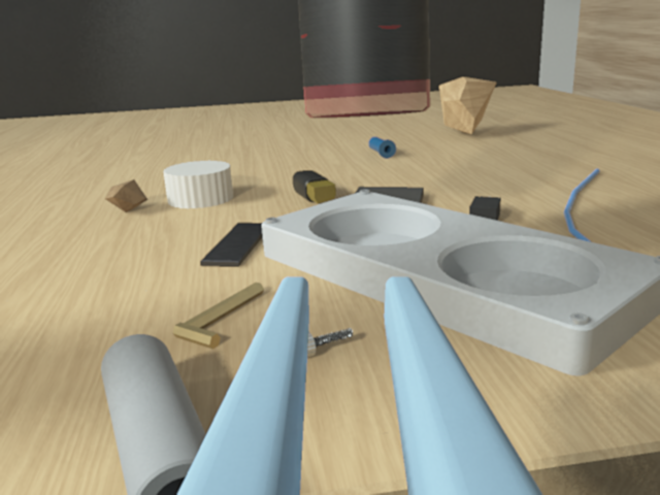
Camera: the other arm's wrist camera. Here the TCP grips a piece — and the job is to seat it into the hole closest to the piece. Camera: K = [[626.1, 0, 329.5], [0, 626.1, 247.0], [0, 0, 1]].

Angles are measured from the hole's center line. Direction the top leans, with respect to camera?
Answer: Away from the camera.
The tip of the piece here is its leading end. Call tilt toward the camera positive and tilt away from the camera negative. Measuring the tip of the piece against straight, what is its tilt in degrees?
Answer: +6°
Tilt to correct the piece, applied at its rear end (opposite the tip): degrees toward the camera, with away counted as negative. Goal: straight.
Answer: 6°
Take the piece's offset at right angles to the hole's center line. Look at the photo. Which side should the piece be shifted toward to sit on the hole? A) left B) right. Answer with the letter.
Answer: B
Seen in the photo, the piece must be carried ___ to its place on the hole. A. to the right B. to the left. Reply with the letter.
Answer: A
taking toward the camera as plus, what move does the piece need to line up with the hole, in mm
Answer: -5.5 mm
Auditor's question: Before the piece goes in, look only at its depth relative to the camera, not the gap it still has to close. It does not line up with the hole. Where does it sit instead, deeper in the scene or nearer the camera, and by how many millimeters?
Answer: Nearer the camera, 5.5 mm
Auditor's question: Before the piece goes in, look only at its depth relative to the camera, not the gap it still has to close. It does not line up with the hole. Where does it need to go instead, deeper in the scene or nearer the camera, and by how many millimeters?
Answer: Deeper in the scene, 5.5 mm
